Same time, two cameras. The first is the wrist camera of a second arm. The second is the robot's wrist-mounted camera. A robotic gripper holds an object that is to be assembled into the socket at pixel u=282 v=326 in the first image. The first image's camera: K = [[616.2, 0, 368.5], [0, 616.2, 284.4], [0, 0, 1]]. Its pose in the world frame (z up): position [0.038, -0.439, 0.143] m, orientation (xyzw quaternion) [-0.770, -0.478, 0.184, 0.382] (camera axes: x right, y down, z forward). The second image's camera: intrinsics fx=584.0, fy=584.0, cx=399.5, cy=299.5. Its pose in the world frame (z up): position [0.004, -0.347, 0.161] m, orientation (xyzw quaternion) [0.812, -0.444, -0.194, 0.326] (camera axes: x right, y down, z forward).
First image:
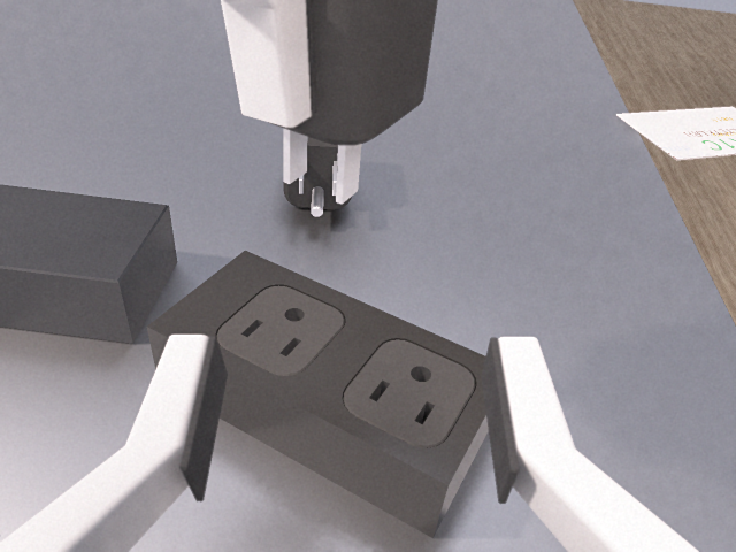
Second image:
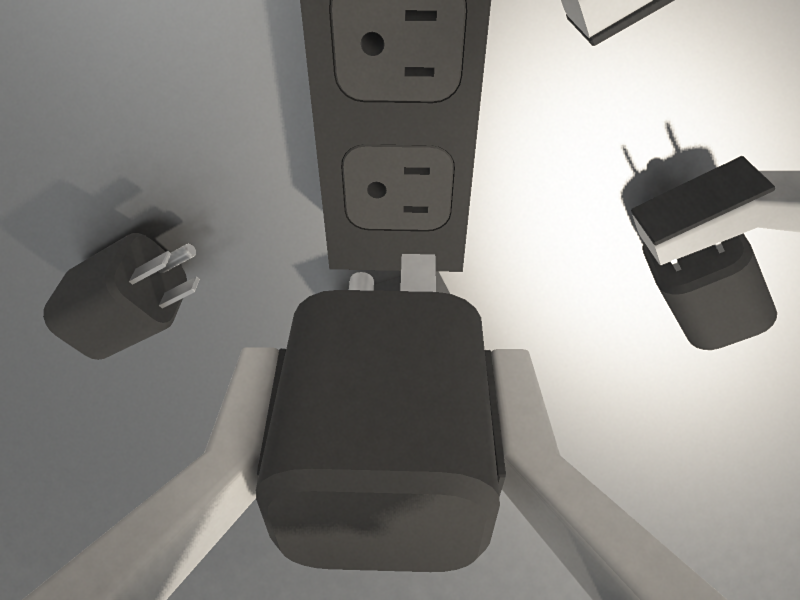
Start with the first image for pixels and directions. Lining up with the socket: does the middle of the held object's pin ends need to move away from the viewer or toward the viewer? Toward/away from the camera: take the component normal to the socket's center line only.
away

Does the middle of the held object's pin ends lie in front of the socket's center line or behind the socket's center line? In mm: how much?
in front, 8.0 mm

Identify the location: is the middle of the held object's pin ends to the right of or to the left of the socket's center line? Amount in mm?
right, 11.6 mm

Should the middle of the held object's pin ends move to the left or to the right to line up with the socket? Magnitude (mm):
left, 11.6 mm
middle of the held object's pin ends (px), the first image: (333, 177)
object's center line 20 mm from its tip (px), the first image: (338, 87)
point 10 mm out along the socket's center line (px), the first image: (282, 299)
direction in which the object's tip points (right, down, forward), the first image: [-0.08, 0.76, 0.64]
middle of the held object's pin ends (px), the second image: (391, 280)
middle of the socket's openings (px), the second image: (397, 190)
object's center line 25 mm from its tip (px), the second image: (386, 381)
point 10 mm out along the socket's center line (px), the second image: (396, 211)
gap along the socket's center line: 52.2 mm
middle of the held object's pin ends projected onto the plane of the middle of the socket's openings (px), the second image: (399, 144)
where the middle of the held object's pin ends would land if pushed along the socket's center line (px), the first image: (324, 348)

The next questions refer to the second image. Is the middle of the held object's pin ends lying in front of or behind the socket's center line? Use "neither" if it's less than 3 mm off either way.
in front
